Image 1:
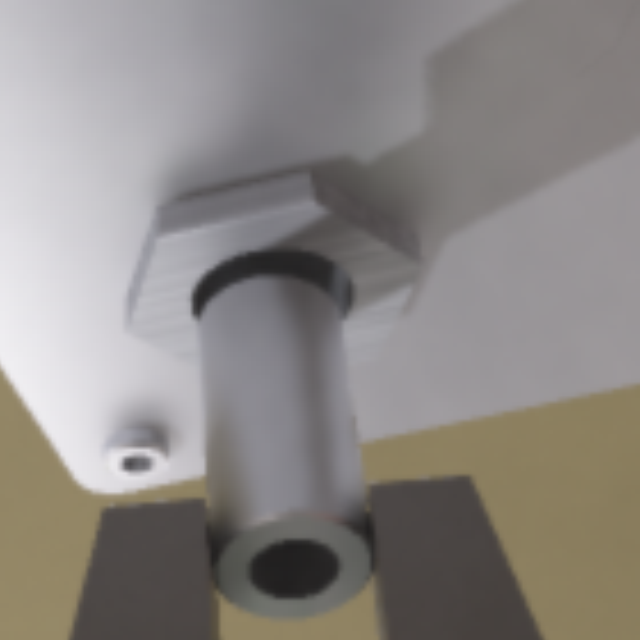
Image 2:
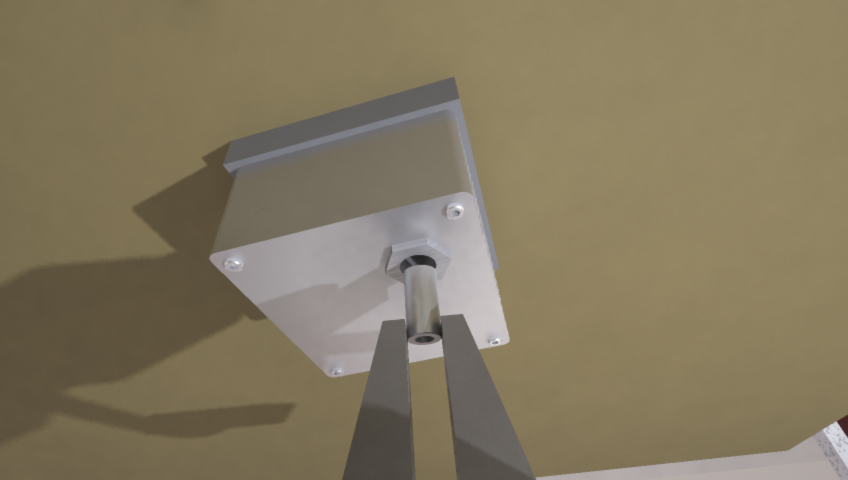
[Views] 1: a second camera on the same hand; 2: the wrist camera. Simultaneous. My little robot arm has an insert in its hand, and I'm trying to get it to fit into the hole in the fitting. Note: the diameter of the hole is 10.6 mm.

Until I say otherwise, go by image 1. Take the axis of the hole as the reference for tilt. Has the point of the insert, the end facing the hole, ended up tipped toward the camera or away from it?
Away from it
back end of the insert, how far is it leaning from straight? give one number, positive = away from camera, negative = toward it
-10°
